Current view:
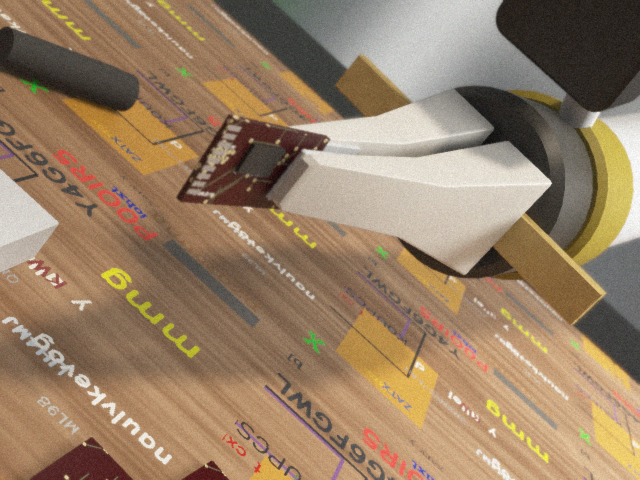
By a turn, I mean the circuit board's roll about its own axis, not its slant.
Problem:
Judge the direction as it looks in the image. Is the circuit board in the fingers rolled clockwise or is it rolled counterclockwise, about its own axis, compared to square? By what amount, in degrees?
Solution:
Counterclockwise, 4°
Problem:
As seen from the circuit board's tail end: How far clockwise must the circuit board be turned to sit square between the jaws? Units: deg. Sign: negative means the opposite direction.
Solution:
-4
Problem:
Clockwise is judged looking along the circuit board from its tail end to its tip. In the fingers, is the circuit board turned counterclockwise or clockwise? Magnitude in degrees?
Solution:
Clockwise, 4°
